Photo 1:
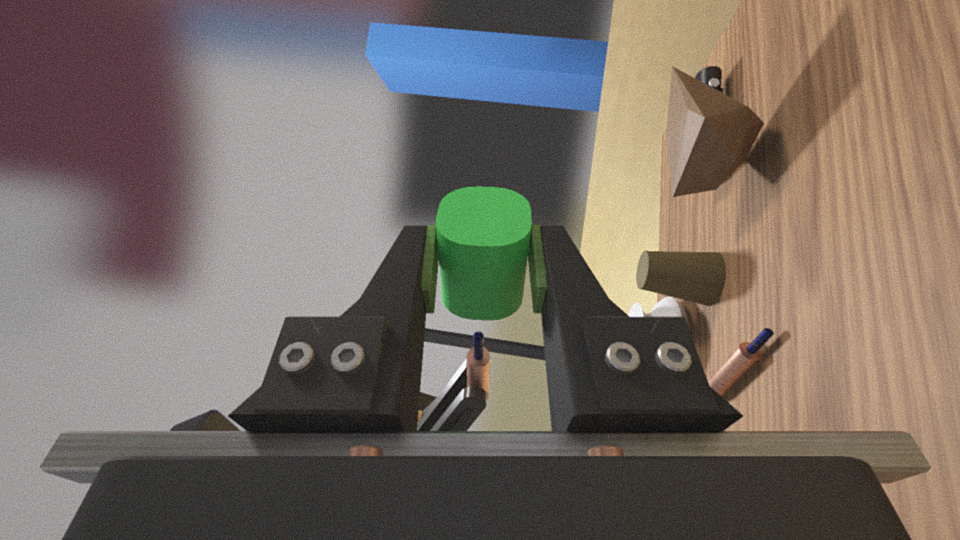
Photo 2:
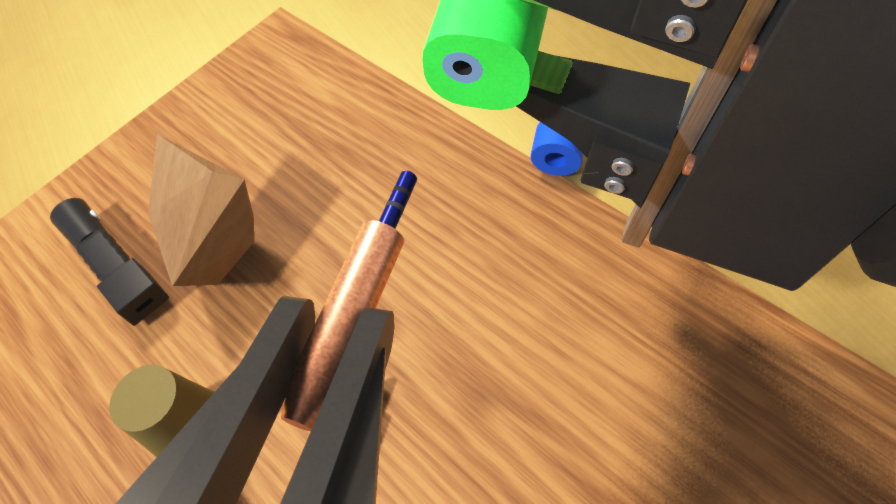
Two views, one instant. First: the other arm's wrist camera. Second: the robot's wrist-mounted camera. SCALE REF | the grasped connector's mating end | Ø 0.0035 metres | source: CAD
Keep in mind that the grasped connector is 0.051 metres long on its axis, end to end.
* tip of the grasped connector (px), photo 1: [478, 334]
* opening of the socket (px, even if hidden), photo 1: [478, 279]
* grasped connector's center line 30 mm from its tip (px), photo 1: [478, 377]
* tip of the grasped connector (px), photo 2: [410, 174]
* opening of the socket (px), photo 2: [462, 67]
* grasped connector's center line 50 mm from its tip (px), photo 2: [300, 416]
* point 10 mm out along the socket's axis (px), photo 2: [451, 103]
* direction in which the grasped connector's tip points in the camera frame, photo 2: [0.33, -0.84, 0.43]
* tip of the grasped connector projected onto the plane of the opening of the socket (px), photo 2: [444, 65]
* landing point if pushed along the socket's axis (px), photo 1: [479, 270]
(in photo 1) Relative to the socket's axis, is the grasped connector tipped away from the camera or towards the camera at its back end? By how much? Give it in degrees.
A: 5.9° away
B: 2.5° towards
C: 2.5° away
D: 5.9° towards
A
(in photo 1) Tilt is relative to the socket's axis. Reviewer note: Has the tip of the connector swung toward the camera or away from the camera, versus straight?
The tip has swung 5.9° toward the camera.
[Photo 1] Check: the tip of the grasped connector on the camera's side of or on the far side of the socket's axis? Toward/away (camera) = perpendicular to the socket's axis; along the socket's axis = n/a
far side
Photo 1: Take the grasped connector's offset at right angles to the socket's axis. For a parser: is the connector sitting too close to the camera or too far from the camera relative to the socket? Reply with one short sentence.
It is too far from the camera.
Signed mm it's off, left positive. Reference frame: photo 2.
3.7 mm
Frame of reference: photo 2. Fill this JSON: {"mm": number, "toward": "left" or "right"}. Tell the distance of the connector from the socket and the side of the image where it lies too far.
{"mm": 3.7, "toward": "left"}
